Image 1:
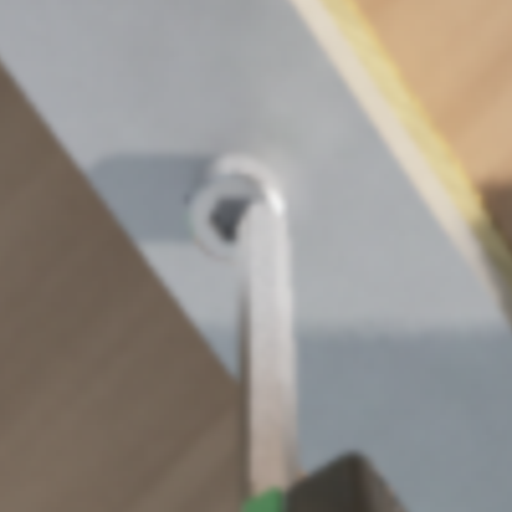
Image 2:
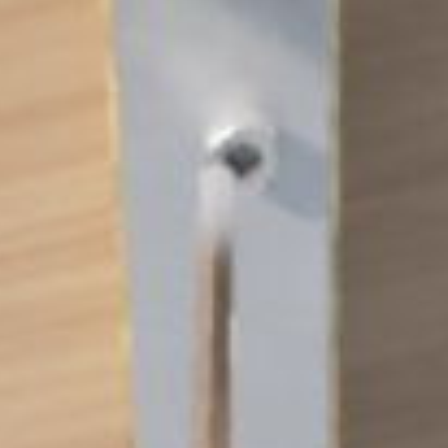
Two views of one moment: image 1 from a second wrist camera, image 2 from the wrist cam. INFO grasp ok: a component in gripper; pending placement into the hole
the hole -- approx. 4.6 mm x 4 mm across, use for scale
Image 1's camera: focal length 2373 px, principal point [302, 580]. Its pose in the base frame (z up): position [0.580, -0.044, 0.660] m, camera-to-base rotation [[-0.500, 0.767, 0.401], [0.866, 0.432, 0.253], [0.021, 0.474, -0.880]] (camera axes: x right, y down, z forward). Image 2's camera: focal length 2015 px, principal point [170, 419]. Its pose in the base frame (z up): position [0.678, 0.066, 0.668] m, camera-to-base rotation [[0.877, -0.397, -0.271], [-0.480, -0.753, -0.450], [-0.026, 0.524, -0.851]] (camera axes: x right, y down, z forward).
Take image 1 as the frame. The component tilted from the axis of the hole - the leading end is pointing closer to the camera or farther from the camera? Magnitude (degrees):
0°
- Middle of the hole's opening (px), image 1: [234, 219]
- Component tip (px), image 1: [263, 222]
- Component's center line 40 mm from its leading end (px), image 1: [267, 427]
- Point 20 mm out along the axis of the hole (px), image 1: [233, 311]
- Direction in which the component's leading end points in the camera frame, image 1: [-0.02, -0.47, 0.88]
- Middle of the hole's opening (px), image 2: [243, 161]
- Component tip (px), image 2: [217, 179]
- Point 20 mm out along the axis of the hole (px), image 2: [244, 248]
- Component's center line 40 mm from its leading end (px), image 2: [211, 379]
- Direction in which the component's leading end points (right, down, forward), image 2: [0.03, -0.53, 0.85]
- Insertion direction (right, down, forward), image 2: [0.03, -0.52, 0.85]
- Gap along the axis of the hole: 0.44 cm
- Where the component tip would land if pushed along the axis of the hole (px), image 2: [217, 161]
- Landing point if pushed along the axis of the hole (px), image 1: [262, 203]
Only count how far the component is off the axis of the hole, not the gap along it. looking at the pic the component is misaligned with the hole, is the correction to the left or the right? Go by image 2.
to the right
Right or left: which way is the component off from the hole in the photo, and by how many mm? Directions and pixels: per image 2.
Left, 2.7 mm
